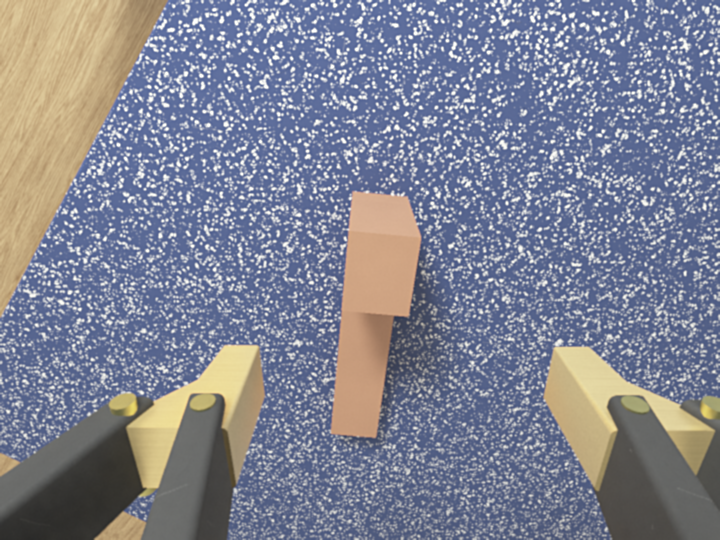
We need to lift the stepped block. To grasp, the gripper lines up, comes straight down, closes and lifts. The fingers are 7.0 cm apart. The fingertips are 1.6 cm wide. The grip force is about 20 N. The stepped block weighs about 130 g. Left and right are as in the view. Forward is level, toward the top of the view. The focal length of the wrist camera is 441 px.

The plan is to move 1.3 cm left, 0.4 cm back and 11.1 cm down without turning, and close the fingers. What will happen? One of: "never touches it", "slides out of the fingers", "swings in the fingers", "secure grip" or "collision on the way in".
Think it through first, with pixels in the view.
Open fingertips: (283, 234) and (430, 234)
Their height above the table: 4.4 cm
Way in: clear.
The fingers overlap it by 2.3 cm from their tips.
Width at the pads: 3.0 cm
Once gripped, the pads press on it head-on.
Weight: about 130 g
Center of mass: (370, 299), 4.8 cm horizontally from the middle of where it's gripped
The pads can hold that.
Answer: secure grip

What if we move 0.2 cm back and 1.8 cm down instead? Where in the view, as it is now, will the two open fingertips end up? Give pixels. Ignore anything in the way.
(276, 339) and (523, 340)
